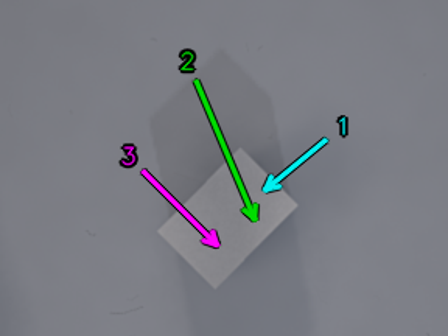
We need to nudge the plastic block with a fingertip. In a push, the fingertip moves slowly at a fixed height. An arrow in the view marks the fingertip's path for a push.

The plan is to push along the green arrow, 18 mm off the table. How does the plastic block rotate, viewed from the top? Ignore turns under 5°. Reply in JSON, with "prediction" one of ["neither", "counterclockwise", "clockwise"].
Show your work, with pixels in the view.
The push goes from (196, 81) to (254, 219).
In the view, it goes mostly down.
The center of mass is at (230, 219).
The push's line passes right of the center of mass.
Pushing down, right of the center of mass, turns it clockwise.
Answer: {"prediction": "clockwise"}
